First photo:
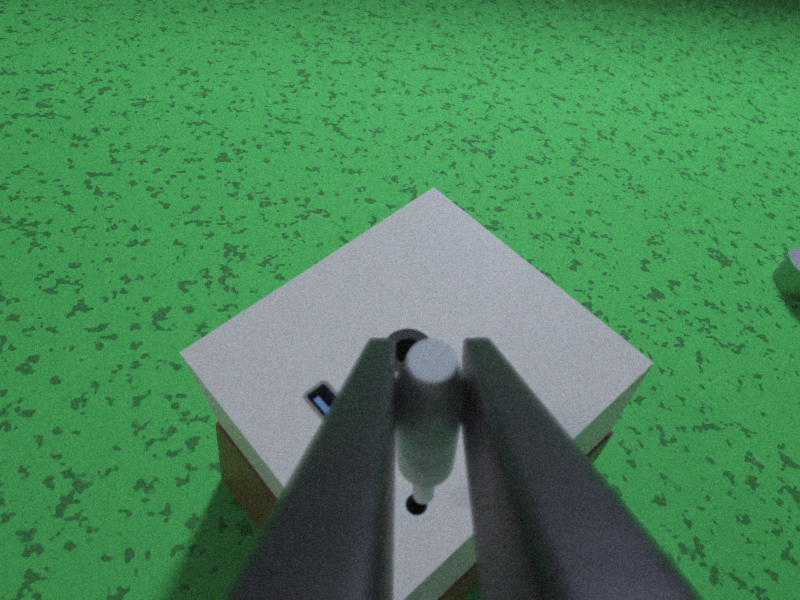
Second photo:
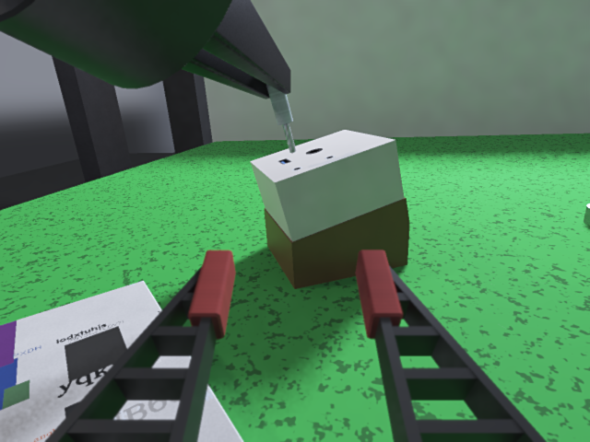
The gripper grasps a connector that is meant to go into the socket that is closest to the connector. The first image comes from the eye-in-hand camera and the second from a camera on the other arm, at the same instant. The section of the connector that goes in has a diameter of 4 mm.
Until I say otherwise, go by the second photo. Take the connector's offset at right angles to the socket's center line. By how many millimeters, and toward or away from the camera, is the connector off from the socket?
2 mm toward the camera.

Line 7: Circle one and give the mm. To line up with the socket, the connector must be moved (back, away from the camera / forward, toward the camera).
Back, away from the camera, 2 mm

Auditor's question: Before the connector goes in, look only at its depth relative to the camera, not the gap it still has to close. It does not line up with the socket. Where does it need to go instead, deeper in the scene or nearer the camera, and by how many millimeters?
Deeper in the scene, 2 mm
